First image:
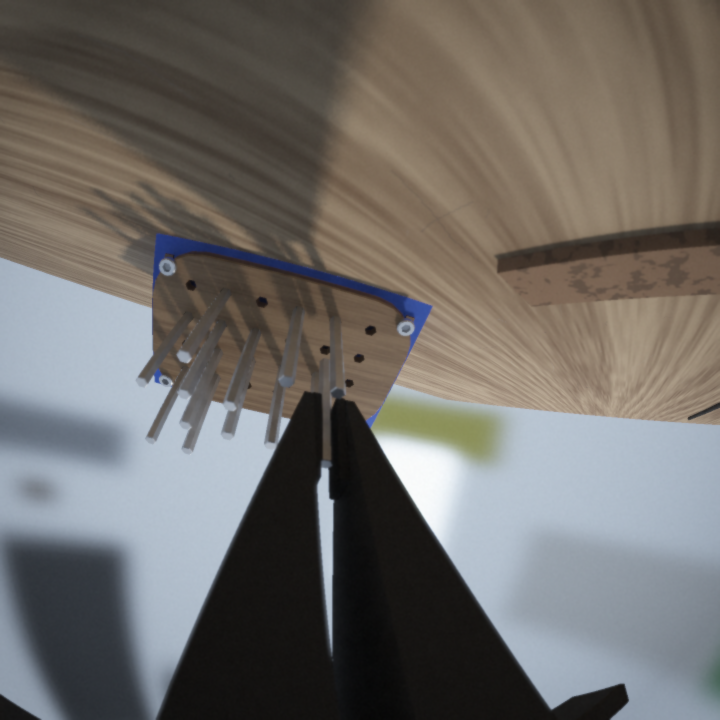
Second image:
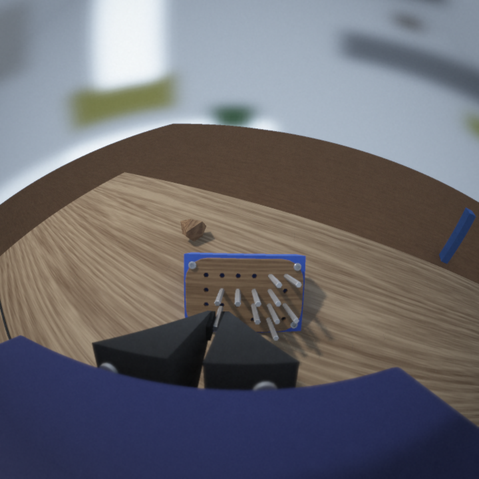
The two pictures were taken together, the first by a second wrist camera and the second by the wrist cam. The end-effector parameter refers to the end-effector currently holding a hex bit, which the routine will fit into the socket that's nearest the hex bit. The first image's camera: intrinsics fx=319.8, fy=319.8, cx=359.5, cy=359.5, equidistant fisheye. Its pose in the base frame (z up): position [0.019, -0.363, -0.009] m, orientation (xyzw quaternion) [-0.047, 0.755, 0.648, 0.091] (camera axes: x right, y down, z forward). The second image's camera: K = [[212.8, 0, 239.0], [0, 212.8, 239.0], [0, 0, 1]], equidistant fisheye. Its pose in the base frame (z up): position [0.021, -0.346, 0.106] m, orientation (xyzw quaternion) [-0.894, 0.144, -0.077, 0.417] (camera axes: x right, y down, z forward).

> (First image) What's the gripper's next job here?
It's lined up and straight, so slide it straight in.
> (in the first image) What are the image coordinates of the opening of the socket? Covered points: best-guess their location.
(325, 350)
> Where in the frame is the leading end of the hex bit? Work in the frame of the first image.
(325, 362)
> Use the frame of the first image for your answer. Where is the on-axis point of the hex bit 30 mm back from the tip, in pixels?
(324, 438)
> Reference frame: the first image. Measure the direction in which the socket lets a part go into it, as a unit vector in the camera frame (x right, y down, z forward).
[-0.08, -0.57, 0.82]
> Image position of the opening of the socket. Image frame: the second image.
(221, 305)
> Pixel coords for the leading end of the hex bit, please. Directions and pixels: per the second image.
(221, 308)
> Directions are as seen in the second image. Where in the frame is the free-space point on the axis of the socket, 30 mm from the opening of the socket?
(217, 319)
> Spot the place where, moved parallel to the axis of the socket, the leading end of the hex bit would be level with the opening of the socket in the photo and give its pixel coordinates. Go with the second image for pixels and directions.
(221, 305)
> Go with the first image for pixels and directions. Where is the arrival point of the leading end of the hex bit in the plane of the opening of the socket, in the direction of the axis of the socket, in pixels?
(325, 349)
